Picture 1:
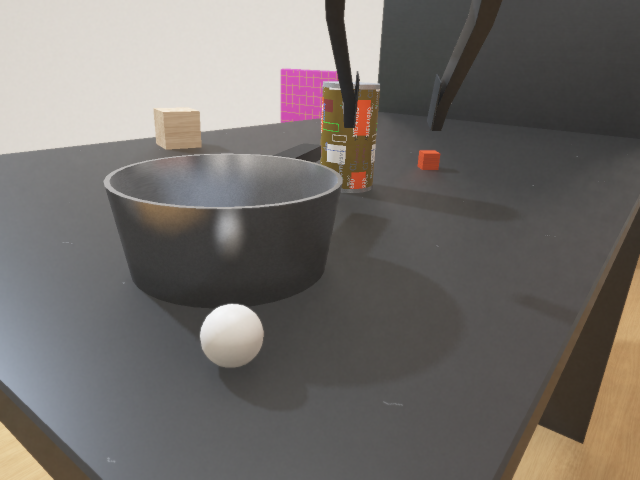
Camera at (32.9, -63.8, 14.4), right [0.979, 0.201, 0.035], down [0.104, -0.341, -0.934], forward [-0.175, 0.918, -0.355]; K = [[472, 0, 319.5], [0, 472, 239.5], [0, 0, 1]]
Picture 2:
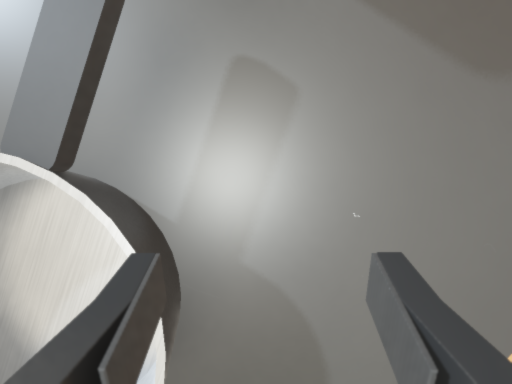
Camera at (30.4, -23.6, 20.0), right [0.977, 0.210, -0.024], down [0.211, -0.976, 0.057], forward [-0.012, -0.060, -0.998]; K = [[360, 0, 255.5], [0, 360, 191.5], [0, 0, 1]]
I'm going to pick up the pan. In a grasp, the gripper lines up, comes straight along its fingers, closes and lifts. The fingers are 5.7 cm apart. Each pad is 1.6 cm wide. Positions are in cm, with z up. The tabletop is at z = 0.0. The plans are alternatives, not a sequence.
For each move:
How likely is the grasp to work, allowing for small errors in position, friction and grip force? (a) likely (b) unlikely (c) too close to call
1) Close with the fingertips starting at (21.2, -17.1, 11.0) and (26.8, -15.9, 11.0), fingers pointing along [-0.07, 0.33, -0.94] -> b
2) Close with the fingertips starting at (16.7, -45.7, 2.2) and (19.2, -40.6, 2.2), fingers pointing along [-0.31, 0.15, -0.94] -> b
